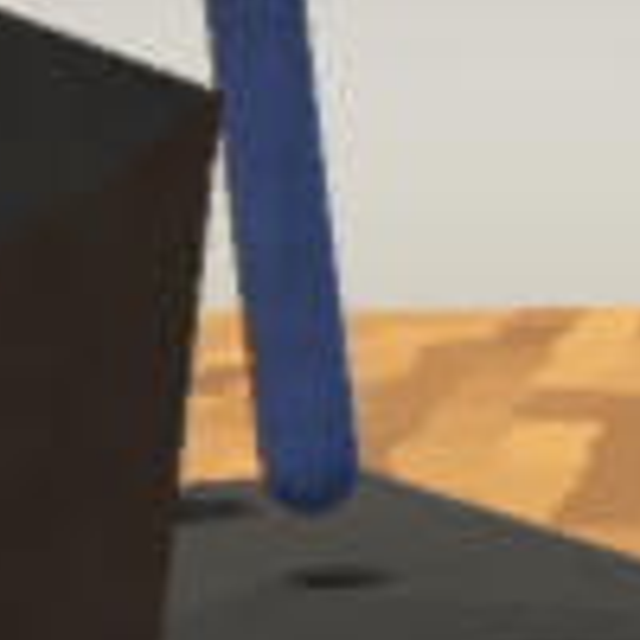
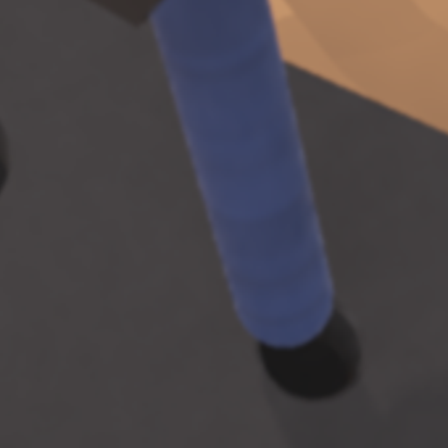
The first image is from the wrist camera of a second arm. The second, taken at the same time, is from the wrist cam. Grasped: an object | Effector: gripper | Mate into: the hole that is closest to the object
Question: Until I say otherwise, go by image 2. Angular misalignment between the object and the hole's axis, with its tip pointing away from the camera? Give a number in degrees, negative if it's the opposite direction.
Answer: -4
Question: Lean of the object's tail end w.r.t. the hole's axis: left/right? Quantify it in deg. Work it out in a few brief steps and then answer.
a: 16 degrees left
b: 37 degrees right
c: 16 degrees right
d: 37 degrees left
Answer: Tip at [290, 321]
30 mm back along its center line: [225, 68]
If it were straight, that would be at [343, 124]
The difference has a component of 129.9 px left
At about 15.97 px/mm, that's 129.9 / 15.97 = 8.1 mm
Its tail end leans asin(8.1 / 30) = 16° that way, so its tip points right
Answer: a
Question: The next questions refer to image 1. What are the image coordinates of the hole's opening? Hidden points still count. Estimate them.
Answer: [338, 577]
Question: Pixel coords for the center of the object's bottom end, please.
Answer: [314, 512]
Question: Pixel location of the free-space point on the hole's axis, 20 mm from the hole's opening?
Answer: [328, 294]
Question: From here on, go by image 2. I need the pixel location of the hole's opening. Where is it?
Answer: [311, 346]
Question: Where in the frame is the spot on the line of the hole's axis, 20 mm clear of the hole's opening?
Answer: [345, 231]
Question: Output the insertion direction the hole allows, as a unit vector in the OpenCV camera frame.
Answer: [-0.06, 0.63, 0.78]
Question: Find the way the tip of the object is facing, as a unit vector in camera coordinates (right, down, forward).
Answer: [0.18, 0.73, 0.66]
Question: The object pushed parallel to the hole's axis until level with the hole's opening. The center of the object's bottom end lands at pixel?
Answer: [283, 345]
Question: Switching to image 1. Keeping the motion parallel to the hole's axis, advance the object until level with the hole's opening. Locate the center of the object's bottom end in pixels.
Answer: [317, 574]
